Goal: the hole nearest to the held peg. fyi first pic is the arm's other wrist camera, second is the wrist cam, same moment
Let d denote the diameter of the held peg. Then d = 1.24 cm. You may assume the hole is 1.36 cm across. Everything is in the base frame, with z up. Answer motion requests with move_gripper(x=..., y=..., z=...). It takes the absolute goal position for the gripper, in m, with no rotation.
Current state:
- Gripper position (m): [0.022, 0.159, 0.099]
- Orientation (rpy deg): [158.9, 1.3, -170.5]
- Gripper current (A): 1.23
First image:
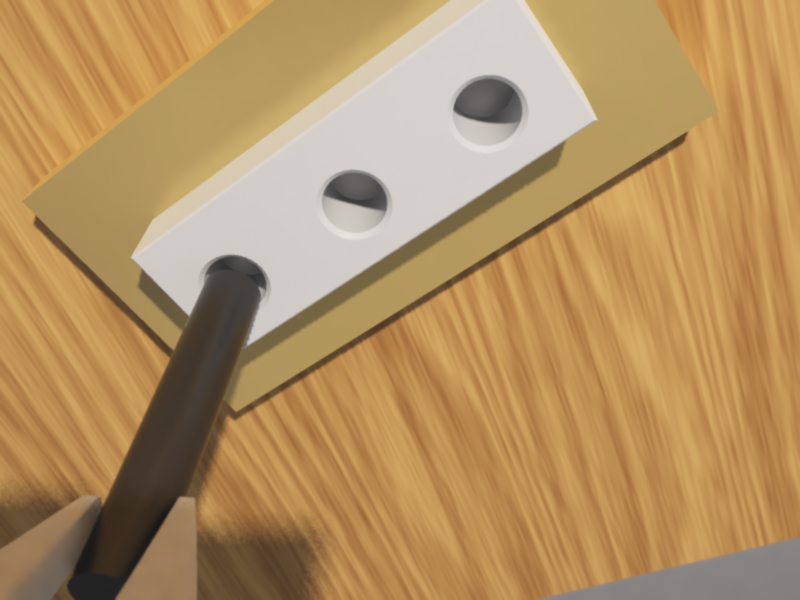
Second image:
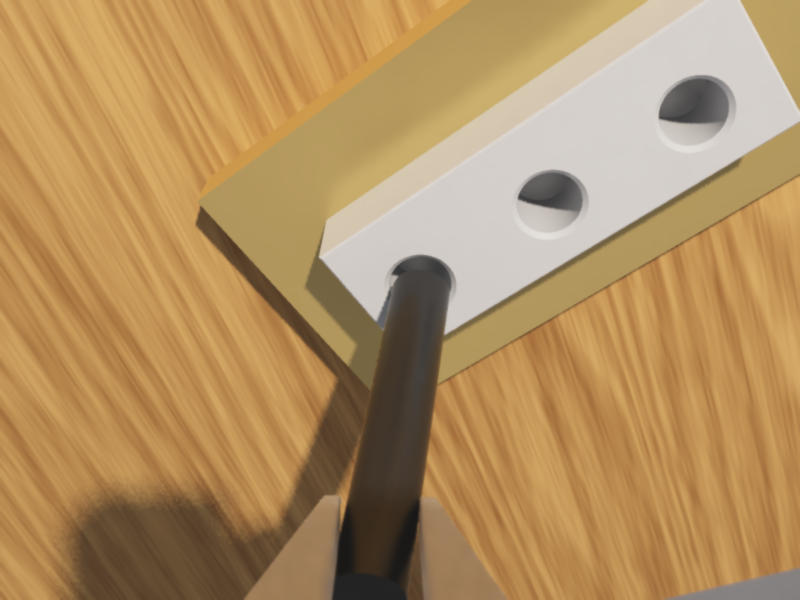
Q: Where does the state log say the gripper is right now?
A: [0.022, 0.159, 0.099]
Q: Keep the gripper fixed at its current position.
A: move_gripper(x=0.022, y=0.159, z=0.099)
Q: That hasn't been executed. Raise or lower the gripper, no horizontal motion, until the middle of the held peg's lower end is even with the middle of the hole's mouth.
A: move_gripper(x=0.022, y=0.159, z=0.096)
